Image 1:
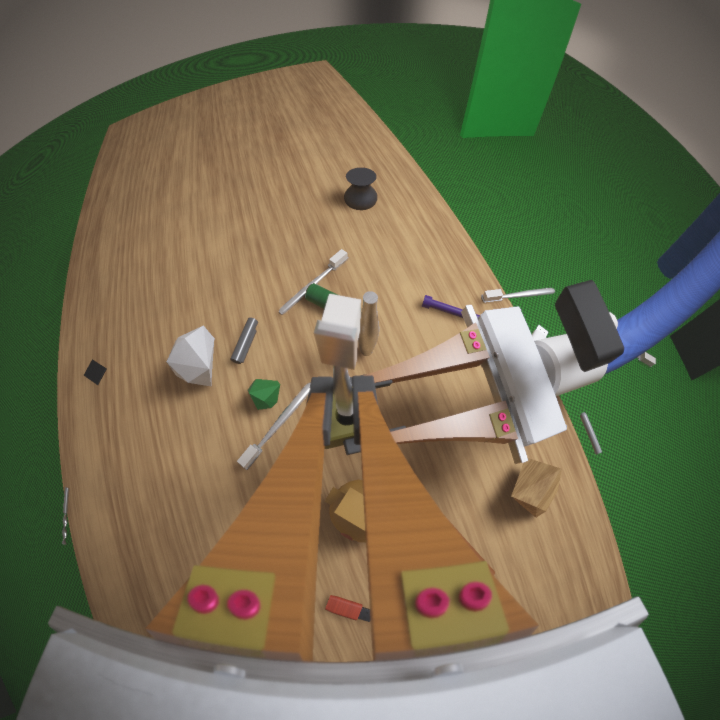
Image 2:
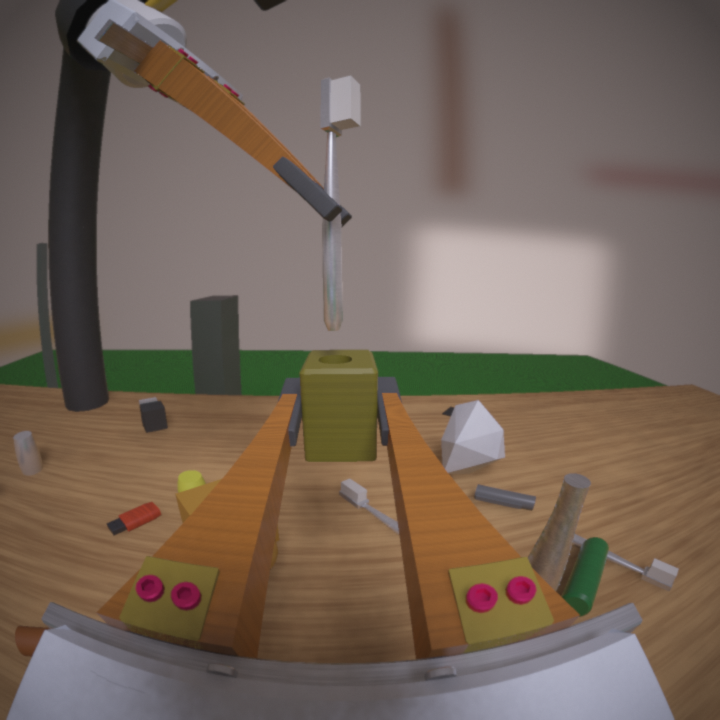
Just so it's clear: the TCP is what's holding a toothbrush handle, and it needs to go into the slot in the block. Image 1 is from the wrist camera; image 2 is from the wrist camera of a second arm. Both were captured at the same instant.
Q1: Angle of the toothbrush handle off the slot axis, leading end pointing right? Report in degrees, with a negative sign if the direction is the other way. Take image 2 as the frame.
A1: 0
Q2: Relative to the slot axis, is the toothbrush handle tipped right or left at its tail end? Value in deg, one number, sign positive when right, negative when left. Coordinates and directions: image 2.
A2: 0
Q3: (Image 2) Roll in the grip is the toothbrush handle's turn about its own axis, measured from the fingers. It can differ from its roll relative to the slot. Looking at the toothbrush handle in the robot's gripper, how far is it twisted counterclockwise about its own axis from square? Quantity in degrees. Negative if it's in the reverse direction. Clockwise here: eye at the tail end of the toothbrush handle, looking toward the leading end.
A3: -14
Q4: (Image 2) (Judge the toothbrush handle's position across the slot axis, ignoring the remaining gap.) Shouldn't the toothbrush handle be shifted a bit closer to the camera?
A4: Yes
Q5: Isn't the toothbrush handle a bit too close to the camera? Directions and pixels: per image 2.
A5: No
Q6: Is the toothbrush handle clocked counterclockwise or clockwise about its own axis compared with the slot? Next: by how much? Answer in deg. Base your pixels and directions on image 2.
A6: clockwise, 26°
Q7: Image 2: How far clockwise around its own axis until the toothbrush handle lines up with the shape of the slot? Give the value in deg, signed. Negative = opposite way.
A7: -26
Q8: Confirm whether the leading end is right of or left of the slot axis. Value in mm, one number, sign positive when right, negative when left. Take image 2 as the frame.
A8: 0
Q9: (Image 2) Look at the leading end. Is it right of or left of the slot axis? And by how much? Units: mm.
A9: 0 mm
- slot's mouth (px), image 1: (348, 413)
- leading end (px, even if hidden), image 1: (345, 411)
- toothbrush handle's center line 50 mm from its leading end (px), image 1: (342, 387)
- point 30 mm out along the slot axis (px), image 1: (347, 401)
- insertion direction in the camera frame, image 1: [-0.02, 0.35, 0.94]
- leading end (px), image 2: (333, 330)
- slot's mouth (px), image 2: (335, 359)
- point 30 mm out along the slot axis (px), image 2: (334, 284)
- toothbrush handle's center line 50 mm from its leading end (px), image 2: (331, 205)
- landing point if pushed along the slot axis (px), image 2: (334, 358)
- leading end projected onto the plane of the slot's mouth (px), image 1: (346, 415)
